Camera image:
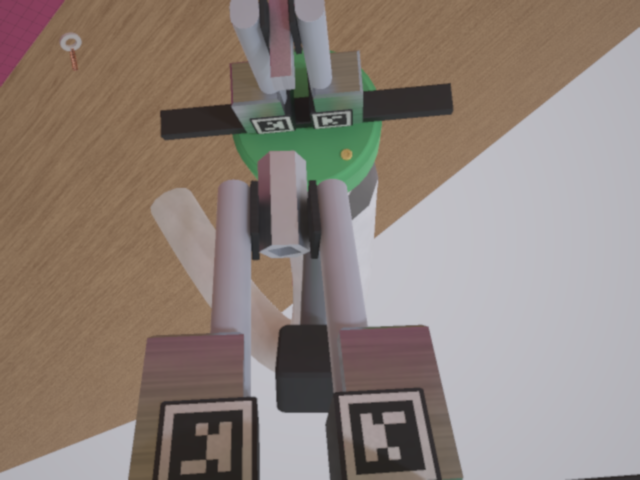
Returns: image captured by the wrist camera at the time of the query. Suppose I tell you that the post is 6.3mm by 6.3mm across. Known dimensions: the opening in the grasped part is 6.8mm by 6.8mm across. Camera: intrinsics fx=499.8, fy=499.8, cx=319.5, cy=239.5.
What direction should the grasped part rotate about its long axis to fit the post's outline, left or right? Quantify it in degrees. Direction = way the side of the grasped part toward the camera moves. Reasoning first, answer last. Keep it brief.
Across its leading end, its midline runs from (263, 165) to (300, 155)
Matched to the post, that would run from (261, 162) to (302, 158)
So it's rolled about 20° left
Final answer: Right, 20°
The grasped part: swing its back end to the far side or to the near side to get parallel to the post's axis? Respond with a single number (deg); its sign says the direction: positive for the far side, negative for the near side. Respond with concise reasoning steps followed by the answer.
If it were straight, the grasped part would be seen about 63° from end-on
It's seen about 63° from end-on
Its back end leans 63 - 63 = 0°
Final answer: 0
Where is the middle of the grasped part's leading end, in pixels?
(281, 160)
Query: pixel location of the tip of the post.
(283, 83)
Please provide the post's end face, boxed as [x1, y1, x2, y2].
[270, 75, 295, 90]
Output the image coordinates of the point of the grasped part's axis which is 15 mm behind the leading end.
(283, 210)
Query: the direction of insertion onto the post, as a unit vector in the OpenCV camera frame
[-0.05, -0.95, 0.31]
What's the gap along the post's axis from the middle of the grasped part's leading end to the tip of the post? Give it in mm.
24.2 mm
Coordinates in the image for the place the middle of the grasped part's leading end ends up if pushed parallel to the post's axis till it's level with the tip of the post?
(279, 85)
